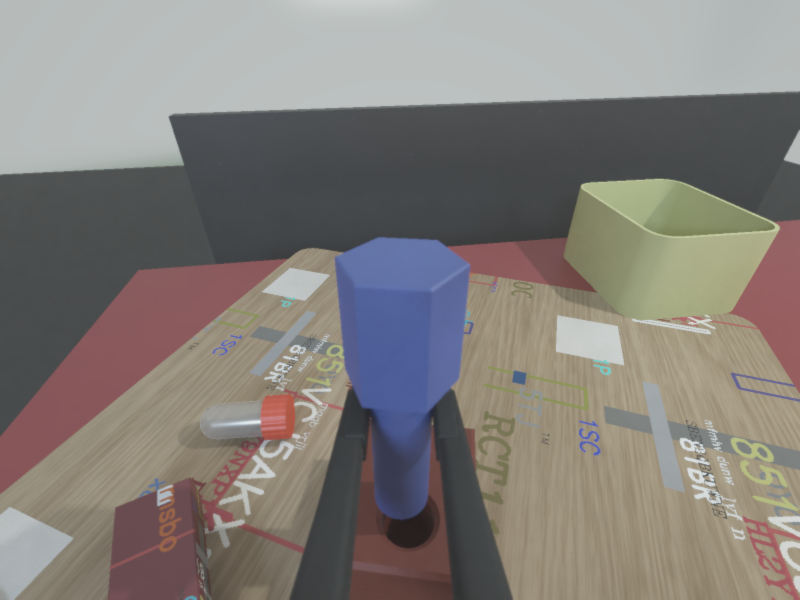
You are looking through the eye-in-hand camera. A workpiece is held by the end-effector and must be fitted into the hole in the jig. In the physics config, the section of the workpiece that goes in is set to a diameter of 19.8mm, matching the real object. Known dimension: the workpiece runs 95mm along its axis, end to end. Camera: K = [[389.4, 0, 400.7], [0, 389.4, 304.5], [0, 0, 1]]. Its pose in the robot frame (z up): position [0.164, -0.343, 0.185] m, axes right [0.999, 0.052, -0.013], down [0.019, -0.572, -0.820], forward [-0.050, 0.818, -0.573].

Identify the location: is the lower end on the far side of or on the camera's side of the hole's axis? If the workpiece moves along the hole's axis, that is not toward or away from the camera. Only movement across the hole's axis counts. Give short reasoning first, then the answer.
Lower end at (401, 493), hole at (408, 517)
Gap along the axis ≈ 8.5 mm
Pushed straight in, it lands at (401, 505)
Its miss has a component of 12.1 px away from the camera
Scale that way ≈ 2.65 px/mm
Offset = 12.1 / 2.65 = 4.6 mm
Answer: Far side
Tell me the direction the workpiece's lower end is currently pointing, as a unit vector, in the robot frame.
[-0.01, -0.07, -1.00]
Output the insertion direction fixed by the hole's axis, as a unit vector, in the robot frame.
[0.00, 0.00, -1.00]
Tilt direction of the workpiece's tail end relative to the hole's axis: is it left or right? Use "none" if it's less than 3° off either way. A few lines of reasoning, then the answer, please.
Lower end at (401, 493)
50 mm back along its center line: (401, 393)
If it were straight, that would be at (399, 402)
The difference has a component of 2.2 px right
At about 3.3 px/mm, that's 2.2 / 3.3 = 0.7 mm
Its tail end leans asin(0.7 / 50) = 1° that way, so its lower end points left
Answer: none
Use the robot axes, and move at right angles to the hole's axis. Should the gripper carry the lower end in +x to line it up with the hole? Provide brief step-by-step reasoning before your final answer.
Move right ≈ 2.4 mm, along [1.00, 0.06, 0.00]
Move away from the camera ≈ -4.6 mm, along [-0.06, 1.00, 0.00]
x: 2.4 × 1.0 + -4.6 × -0.06 = 2.7 mm
Answer: Yes
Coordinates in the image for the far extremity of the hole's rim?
(407, 491)
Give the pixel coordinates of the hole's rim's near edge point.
(408, 545)
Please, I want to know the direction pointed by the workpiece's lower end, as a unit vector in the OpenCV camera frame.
[0.00, 0.86, 0.51]
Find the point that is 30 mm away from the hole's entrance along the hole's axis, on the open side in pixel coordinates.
(407, 471)
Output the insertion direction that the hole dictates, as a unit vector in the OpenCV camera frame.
[0.01, 0.82, 0.57]
